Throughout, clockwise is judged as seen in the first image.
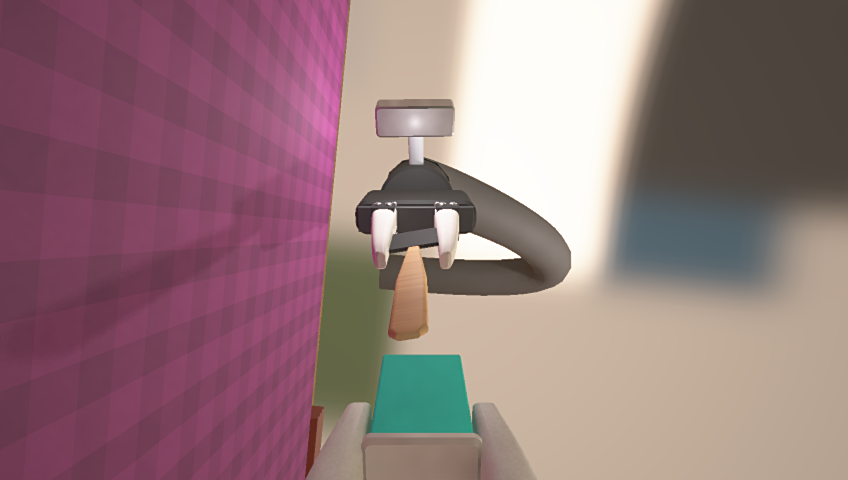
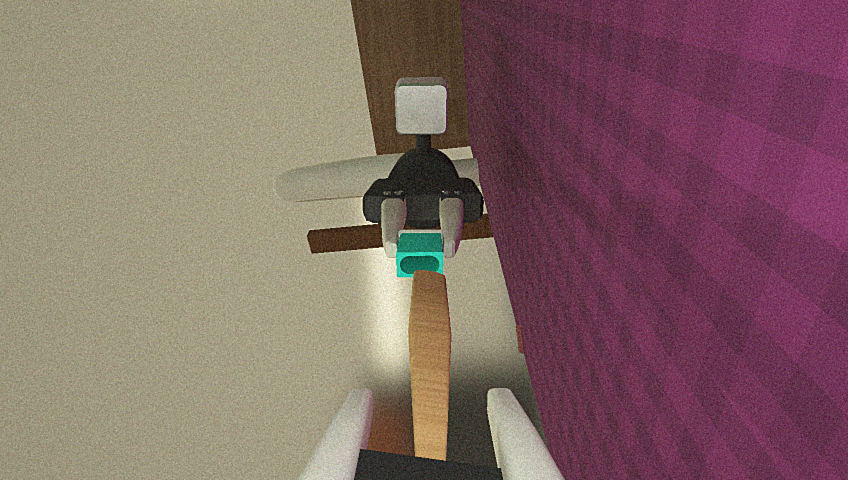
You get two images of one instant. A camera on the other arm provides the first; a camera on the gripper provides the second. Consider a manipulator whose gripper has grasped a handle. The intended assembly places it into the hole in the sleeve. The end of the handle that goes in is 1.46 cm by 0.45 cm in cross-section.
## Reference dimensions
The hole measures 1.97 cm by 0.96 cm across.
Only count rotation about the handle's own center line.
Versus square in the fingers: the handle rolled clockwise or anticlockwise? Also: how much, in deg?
anticlockwise, 9°
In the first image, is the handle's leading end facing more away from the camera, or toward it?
toward
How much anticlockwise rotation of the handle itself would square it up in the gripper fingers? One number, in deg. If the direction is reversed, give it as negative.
-9
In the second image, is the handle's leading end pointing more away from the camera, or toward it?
away
